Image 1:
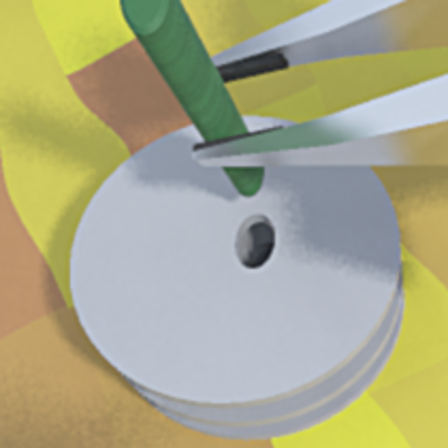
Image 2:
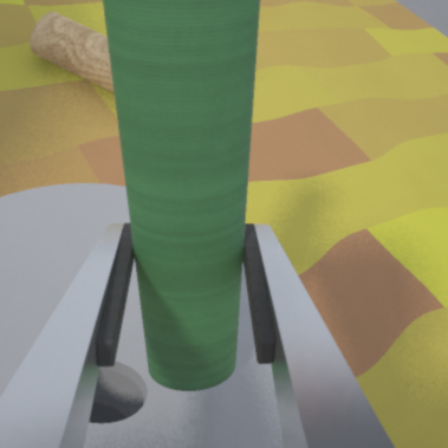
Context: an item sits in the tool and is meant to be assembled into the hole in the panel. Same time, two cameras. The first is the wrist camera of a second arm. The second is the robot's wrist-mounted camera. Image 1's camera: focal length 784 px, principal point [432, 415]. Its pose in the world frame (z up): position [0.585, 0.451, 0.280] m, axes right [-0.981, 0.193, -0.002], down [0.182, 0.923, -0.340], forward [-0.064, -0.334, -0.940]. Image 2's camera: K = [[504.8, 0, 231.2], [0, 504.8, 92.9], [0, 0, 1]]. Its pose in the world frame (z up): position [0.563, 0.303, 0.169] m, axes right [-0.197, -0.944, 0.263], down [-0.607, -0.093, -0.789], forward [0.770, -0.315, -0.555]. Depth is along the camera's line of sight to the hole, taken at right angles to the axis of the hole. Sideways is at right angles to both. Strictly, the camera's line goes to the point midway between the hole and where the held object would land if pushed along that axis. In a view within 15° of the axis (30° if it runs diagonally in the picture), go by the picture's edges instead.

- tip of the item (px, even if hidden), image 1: [248, 171]
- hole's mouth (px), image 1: [255, 241]
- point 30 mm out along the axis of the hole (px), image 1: [235, 189]
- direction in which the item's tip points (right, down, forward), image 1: [0.01, 0.11, 0.99]
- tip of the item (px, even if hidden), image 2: [192, 367]
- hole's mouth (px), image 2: [99, 389]
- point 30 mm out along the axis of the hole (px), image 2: [116, 321]
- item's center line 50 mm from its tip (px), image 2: [188, 218]
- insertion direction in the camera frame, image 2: [-0.26, 0.79, 0.56]
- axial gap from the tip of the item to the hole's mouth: 1.36 cm
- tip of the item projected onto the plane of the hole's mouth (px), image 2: [180, 394]
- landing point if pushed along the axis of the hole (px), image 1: [256, 195]
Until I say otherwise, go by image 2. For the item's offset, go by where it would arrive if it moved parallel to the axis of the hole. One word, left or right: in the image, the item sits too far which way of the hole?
right
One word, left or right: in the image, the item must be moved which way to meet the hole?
left
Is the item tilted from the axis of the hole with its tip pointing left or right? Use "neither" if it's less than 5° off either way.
right
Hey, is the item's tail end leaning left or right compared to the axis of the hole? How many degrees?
left, 13°
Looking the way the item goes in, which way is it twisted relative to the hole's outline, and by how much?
Counterclockwise, 3°
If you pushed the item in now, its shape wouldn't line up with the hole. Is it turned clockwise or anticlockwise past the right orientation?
It's turned anticlockwise past it.
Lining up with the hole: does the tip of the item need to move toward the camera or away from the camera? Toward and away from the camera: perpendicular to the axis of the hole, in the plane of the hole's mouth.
toward
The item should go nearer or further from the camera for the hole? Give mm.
Nearer, 5.2 mm.
